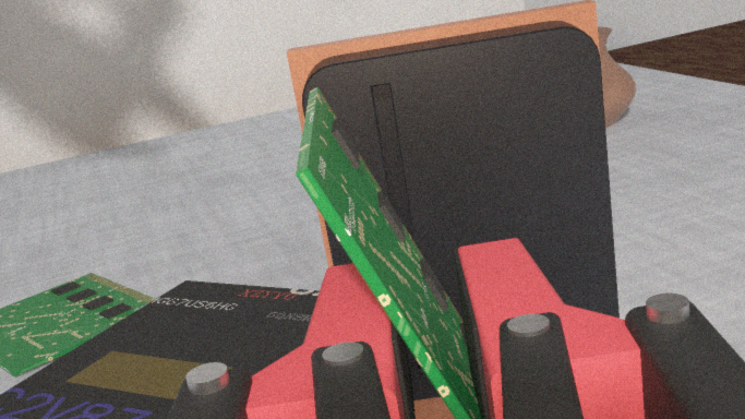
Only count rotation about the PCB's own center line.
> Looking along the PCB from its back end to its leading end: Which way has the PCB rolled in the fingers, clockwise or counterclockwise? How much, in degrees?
Counterclockwise, 22°
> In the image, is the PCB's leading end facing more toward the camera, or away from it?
Away
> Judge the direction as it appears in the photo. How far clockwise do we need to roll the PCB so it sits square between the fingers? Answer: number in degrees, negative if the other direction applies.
22
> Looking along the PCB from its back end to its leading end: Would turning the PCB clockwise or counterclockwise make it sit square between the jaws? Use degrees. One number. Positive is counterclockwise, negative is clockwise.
-22
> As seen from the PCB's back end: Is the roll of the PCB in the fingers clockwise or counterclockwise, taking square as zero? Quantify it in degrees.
Counterclockwise, 22°
